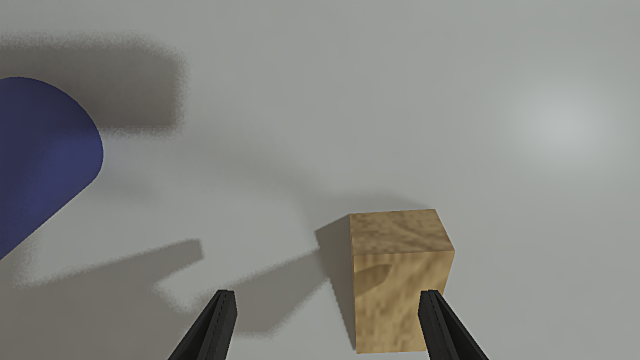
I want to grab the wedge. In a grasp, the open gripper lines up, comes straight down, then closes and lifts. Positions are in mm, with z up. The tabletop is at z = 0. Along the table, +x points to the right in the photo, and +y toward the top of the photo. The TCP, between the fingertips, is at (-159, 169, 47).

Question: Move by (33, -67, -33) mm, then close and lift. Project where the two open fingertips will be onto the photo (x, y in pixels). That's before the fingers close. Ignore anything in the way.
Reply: (331, 354) and (454, 354)

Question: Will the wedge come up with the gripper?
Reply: No.

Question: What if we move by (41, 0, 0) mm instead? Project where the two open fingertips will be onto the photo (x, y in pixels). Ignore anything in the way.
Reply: (362, 303) and (546, 303)
